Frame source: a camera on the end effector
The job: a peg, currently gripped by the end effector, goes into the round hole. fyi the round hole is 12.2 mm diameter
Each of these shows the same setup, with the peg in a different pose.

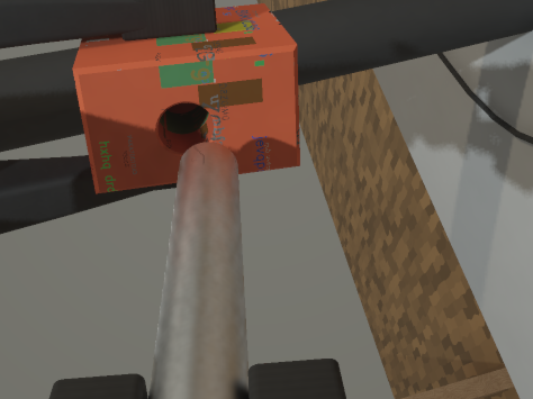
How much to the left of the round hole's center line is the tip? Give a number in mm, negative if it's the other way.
-3.1

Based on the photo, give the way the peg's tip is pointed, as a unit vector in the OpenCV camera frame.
[-0.04, -0.38, 0.92]

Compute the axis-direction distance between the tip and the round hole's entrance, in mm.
13.2

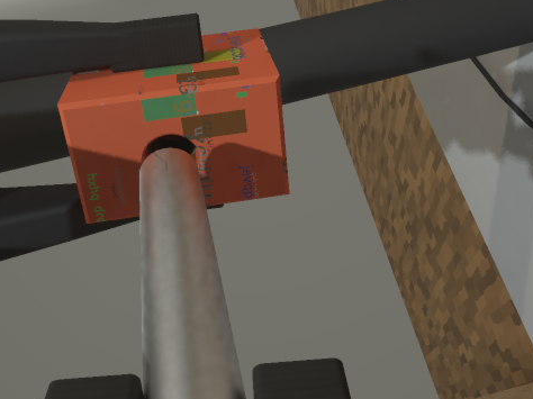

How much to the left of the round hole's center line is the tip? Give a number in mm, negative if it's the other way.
0.5

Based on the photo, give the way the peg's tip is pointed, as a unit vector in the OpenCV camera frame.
[-0.18, -0.36, 0.92]

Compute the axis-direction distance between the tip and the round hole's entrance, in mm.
11.9

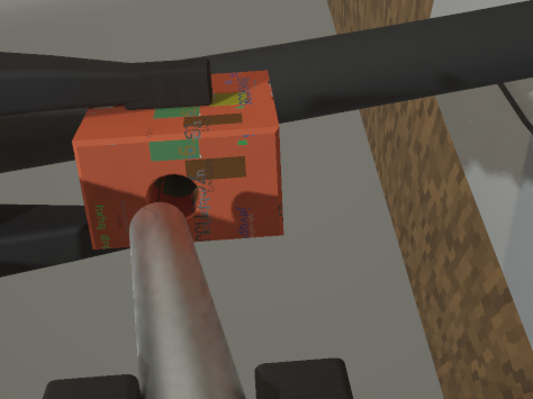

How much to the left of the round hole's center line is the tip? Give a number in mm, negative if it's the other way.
2.4

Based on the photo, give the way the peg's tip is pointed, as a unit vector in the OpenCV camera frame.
[-0.22, -0.15, 0.96]

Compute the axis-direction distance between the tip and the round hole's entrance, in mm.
18.8

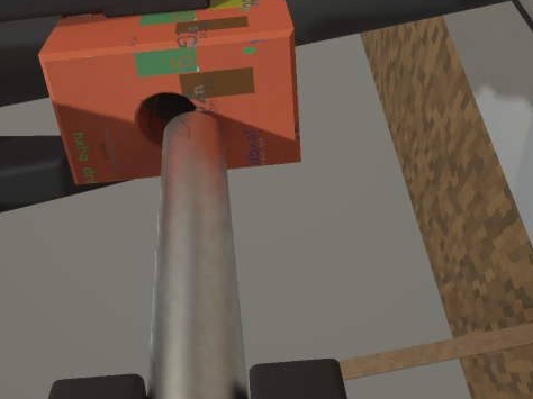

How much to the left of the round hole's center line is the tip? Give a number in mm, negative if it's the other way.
-5.1

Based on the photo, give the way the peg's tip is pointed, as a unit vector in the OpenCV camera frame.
[-0.09, -0.50, 0.86]

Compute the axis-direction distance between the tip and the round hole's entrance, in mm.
1.7

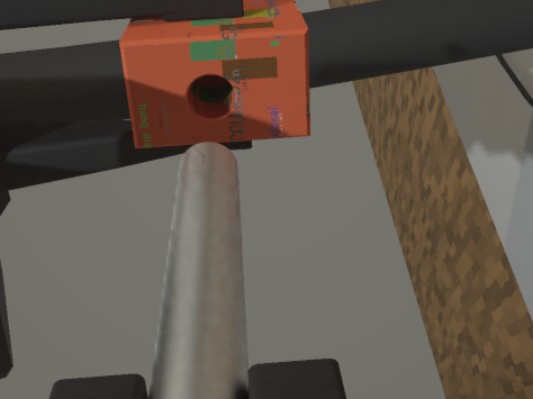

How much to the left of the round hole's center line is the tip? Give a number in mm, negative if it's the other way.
0.0

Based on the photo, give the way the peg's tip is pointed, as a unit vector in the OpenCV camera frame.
[-0.04, -0.38, 0.92]

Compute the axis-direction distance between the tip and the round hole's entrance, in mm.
36.7

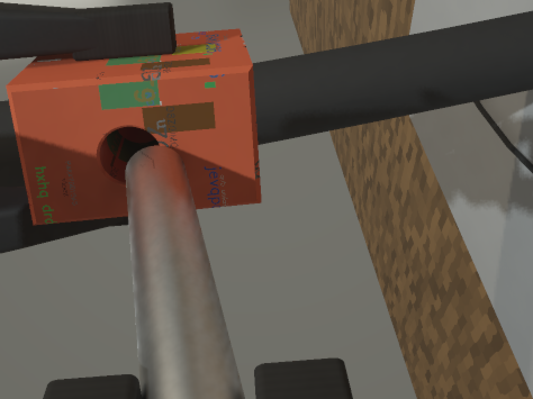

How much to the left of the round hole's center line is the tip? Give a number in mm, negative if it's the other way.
-5.4

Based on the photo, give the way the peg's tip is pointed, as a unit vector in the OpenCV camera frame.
[-0.22, -0.37, 0.90]

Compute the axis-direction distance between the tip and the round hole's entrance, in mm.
1.3

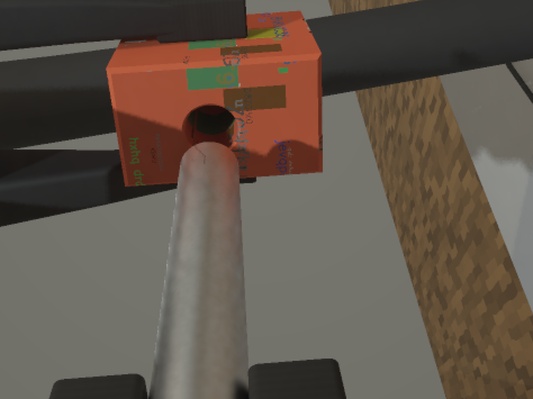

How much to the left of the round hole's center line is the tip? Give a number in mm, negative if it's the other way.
0.1

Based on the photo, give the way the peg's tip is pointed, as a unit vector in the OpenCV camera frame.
[-0.04, -0.38, 0.92]

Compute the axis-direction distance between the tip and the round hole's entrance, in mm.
17.3
